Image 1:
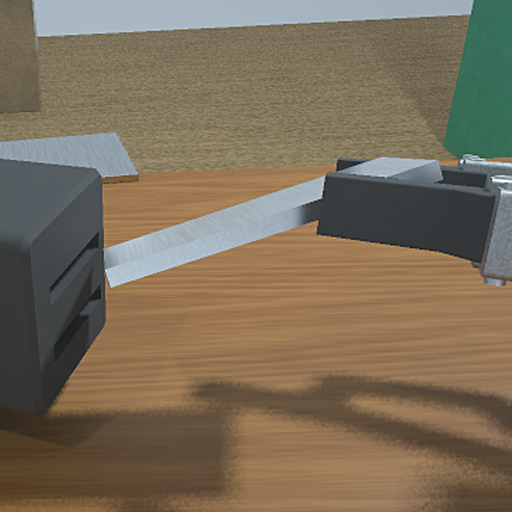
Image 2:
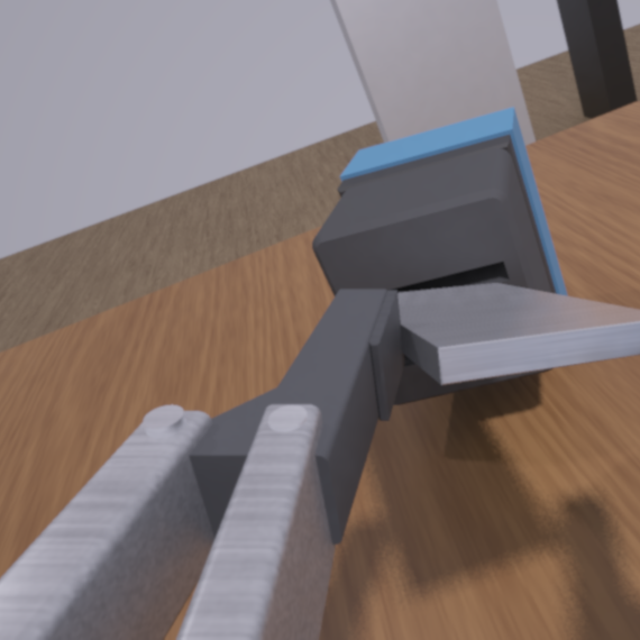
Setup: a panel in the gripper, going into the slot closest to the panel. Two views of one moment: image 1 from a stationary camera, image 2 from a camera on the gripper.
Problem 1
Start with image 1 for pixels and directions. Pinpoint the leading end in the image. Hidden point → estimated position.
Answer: (106, 267)
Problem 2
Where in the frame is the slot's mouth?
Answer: (76, 266)
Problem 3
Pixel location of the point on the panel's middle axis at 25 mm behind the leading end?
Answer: (186, 240)
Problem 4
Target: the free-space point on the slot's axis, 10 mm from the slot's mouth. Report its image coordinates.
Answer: (107, 271)
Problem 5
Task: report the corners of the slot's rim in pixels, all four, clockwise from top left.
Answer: (98, 231), (99, 247), (50, 306), (49, 287)
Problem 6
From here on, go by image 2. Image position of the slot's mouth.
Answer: (440, 286)
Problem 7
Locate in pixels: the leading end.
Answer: (429, 299)
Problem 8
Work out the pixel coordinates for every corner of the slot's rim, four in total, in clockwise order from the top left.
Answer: (372, 293), (503, 261), (509, 279), (380, 311)
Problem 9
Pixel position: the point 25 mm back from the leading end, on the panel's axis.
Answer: (453, 307)
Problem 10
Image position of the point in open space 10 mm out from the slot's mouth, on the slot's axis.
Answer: (436, 304)
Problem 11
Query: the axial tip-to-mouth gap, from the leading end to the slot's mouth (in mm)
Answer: 10.2
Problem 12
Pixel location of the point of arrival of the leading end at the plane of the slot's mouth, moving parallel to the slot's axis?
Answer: (434, 281)
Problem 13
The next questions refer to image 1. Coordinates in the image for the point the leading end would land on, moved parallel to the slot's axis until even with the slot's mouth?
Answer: (74, 262)
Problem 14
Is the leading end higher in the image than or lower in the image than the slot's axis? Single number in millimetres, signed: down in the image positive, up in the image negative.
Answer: -1.1
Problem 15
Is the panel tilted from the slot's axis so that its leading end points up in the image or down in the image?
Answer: Down
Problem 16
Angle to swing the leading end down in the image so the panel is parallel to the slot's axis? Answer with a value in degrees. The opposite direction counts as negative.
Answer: -27
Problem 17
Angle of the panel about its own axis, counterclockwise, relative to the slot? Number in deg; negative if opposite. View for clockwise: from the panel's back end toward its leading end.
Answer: -15
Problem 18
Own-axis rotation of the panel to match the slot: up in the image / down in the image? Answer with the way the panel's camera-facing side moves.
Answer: Down
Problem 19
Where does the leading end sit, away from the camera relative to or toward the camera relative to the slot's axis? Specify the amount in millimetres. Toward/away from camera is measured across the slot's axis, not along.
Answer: 2.1 mm toward
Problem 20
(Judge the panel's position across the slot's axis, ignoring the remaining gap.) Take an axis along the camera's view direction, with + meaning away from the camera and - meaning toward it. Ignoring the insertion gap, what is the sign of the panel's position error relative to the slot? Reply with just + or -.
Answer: -
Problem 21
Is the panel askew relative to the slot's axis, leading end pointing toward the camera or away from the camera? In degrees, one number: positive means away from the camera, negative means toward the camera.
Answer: -16
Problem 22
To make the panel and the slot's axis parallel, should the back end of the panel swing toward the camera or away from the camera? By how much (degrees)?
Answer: 16 degrees toward
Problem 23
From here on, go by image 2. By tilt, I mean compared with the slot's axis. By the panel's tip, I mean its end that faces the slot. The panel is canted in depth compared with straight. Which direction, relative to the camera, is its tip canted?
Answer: Away from the camera
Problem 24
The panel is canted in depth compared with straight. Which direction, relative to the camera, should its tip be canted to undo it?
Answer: Toward the camera
